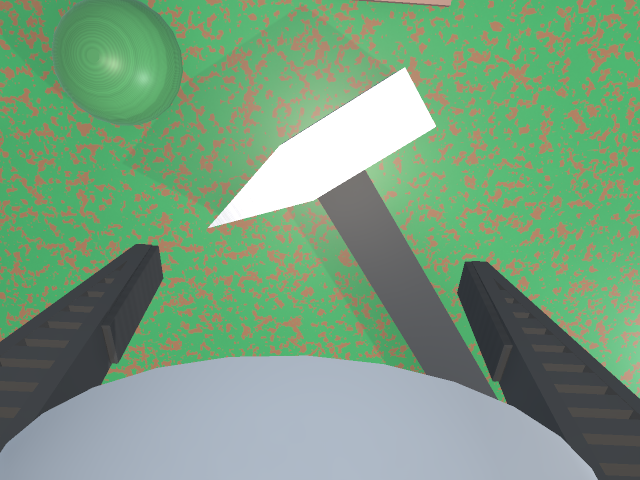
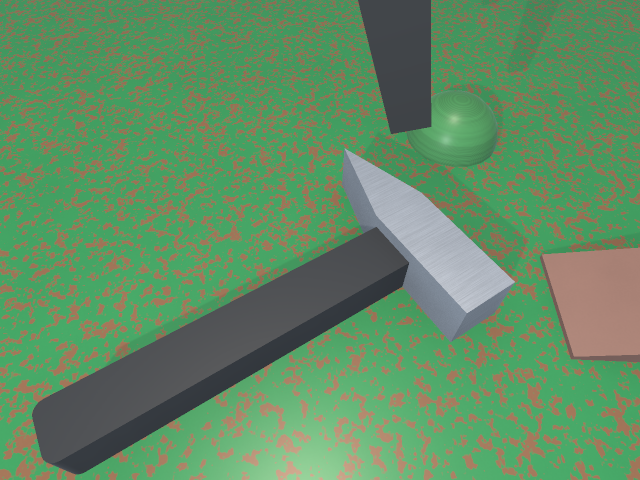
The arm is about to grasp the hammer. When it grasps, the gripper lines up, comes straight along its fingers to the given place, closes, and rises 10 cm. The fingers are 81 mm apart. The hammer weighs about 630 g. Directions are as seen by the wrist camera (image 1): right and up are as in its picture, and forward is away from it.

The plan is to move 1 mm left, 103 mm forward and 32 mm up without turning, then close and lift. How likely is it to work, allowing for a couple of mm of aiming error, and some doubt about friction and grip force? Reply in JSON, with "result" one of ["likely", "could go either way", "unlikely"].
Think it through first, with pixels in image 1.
Open fingertips: [231, 186] and [394, 195]
Their height above the table: 11 mm
Way in: a finger hits the hammer at [219, 214].
Answer: {"result": "unlikely"}
